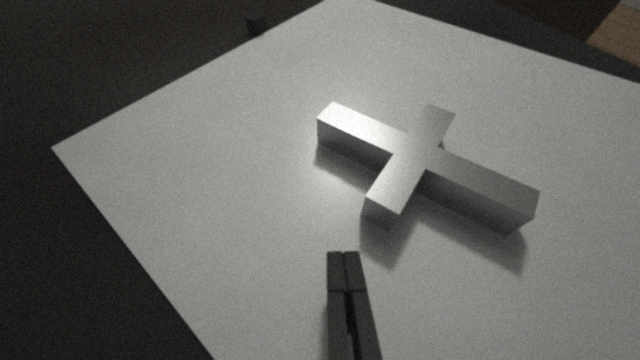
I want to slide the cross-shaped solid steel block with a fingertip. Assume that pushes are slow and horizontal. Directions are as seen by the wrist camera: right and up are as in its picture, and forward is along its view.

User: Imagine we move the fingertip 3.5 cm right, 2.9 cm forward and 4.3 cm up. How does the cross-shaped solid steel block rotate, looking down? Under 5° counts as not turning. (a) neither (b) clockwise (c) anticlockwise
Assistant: a

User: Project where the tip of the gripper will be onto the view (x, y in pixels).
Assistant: (391, 188)
